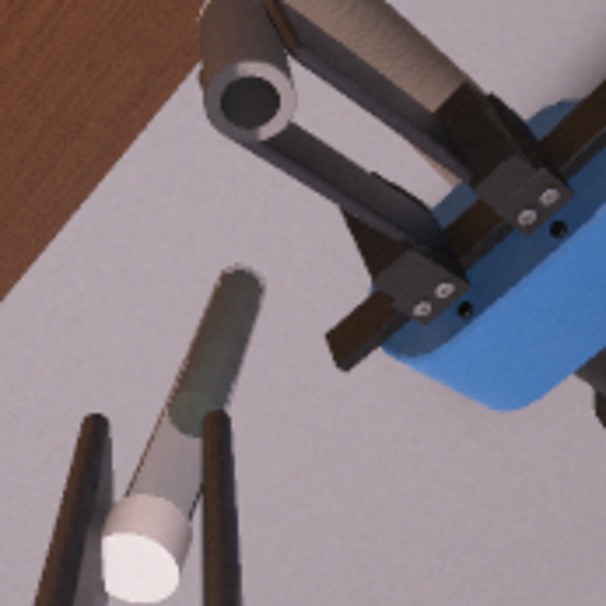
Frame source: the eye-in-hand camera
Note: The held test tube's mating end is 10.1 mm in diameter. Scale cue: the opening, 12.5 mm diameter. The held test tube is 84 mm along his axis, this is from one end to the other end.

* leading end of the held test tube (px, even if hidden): [241, 286]
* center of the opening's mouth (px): [250, 102]
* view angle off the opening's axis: 28°
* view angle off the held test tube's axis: 28°
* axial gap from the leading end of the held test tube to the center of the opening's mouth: 28.5 mm
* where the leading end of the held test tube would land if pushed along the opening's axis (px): [234, 205]

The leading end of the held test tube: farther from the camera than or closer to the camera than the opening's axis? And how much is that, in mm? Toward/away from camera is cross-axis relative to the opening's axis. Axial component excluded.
farther, 24.9 mm

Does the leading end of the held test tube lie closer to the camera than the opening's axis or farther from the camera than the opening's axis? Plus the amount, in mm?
farther, 24.9 mm

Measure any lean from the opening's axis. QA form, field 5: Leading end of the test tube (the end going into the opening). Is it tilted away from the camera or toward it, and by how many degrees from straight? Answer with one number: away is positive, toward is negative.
13°

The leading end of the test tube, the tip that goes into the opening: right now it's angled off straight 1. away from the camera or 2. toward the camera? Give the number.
1

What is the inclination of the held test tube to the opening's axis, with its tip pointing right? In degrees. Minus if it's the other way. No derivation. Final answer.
+11

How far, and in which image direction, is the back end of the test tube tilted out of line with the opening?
11° to the left
